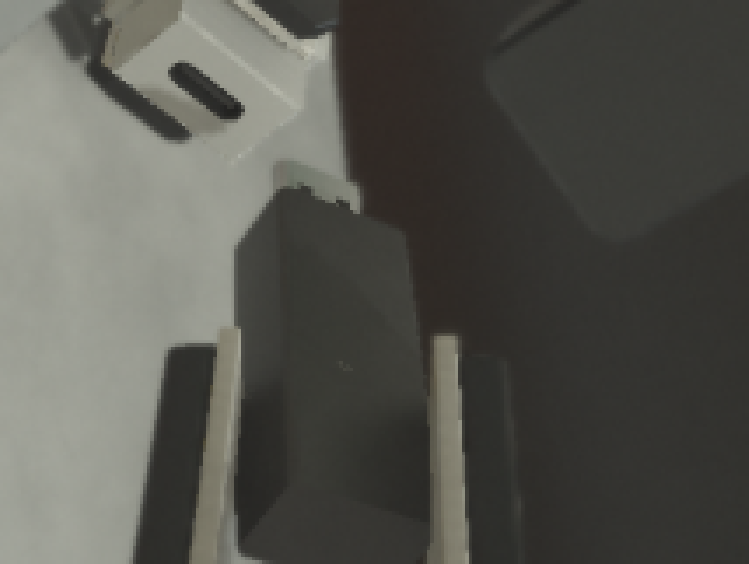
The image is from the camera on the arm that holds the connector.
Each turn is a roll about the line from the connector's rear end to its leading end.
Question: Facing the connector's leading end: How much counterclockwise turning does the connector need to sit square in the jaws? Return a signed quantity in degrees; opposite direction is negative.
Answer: -28.7
